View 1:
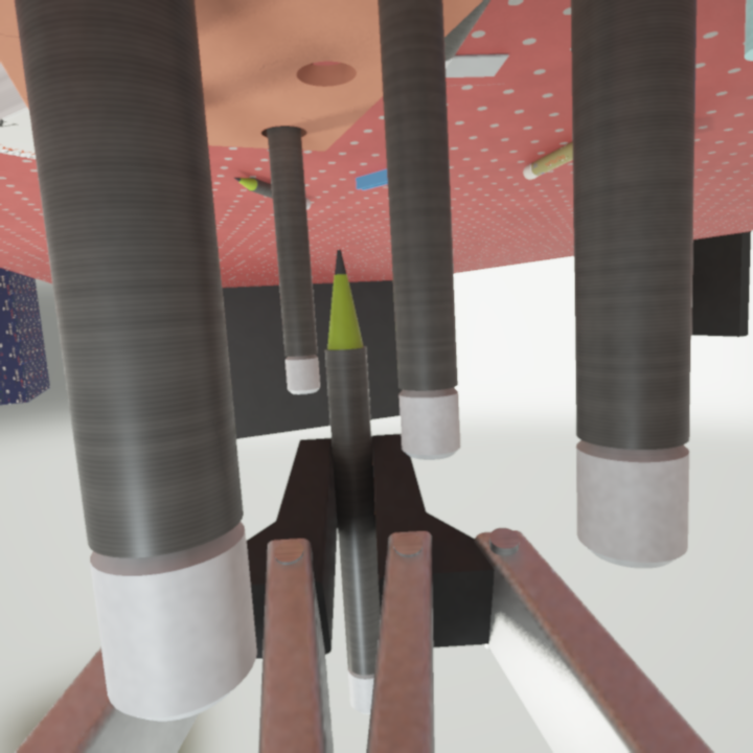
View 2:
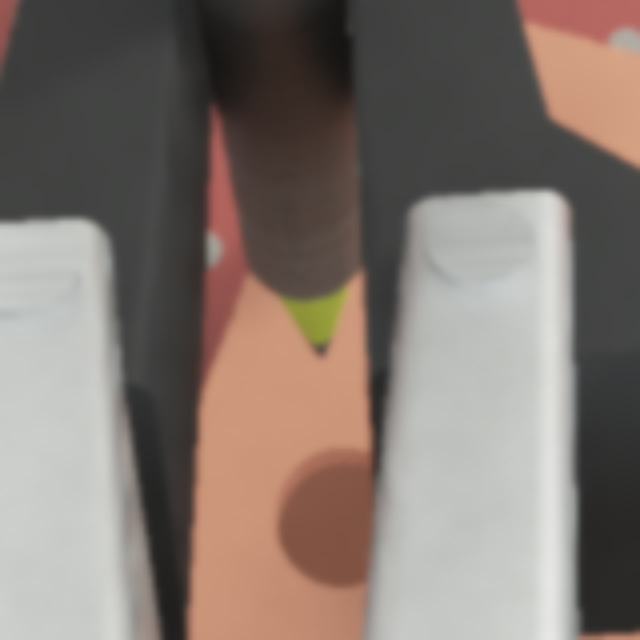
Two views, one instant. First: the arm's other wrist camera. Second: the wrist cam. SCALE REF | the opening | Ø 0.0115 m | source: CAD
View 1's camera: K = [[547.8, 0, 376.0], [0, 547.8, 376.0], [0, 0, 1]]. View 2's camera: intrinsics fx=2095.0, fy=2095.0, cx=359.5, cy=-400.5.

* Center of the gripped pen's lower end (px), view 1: [339, 249]
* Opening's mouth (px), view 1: [326, 74]
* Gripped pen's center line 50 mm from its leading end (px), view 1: [354, 488]
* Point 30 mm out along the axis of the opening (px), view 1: [337, 234]
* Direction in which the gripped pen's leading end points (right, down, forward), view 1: [-0.06, -0.99, -0.13]
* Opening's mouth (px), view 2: [342, 516]
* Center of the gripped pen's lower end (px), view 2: [321, 352]
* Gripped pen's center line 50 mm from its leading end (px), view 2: [276, 10]
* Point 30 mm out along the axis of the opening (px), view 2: [324, 386]
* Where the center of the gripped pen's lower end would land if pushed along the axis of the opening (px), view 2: [340, 498]
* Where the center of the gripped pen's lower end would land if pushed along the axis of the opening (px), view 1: [327, 77]

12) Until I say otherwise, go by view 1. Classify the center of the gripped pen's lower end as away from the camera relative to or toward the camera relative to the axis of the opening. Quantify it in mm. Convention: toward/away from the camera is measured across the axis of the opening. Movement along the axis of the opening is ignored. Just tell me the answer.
Away, 1.4 mm
